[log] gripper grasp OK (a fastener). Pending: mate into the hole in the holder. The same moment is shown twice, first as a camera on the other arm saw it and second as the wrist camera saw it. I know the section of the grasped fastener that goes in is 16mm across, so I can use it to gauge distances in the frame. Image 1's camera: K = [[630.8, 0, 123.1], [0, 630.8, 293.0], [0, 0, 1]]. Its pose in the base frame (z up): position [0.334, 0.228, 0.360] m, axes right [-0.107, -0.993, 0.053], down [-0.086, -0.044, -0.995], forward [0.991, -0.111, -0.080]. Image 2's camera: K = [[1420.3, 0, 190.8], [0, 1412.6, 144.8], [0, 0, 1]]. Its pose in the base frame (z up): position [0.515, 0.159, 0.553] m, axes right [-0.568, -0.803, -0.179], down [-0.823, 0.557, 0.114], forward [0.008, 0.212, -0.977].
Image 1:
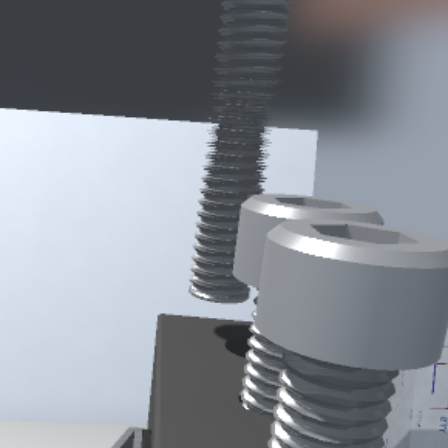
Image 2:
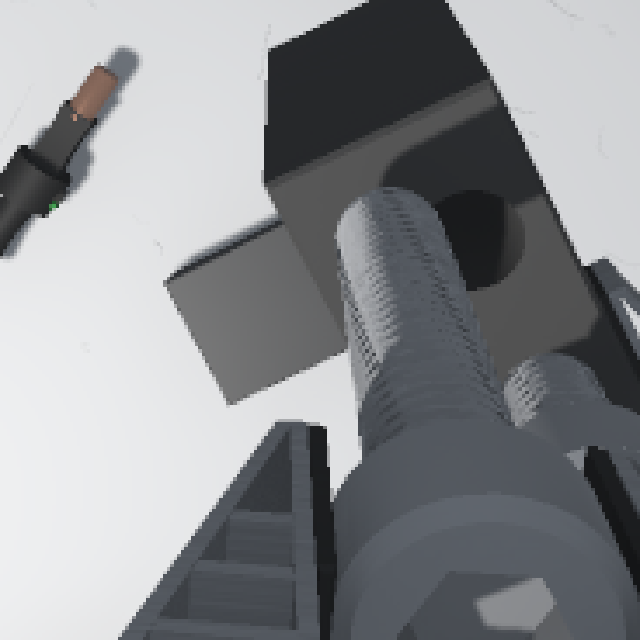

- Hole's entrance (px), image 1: (258, 348)
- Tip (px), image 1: (218, 295)
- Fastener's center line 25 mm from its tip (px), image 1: (231, 196)
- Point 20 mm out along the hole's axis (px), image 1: (270, 268)
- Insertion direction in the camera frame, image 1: [-0.07, 0.96, 0.28]
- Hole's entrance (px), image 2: (471, 240)
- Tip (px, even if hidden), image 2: (388, 236)
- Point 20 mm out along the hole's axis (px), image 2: (490, 289)
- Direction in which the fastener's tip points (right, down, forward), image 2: [0.05, -0.27, 0.96]
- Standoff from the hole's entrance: 10 mm
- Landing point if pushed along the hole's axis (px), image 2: (384, 214)
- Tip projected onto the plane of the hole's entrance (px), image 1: (213, 331)
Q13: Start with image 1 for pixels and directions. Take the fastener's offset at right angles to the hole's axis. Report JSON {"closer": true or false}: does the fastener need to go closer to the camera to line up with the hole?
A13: {"closer": true}
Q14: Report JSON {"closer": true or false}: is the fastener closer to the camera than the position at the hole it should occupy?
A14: {"closer": false}
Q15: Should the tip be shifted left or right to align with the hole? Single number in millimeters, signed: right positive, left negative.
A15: 11
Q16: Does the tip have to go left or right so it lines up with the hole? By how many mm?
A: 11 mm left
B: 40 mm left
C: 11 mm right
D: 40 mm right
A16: C
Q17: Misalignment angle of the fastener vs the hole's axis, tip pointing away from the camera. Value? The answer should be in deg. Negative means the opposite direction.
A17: 0
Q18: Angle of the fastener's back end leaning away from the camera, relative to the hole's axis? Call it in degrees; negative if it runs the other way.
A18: 0
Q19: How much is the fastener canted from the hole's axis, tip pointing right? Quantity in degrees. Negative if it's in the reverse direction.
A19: -1
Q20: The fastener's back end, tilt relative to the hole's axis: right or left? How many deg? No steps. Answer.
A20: 1° right
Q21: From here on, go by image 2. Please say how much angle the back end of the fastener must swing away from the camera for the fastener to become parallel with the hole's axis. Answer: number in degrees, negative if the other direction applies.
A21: 0
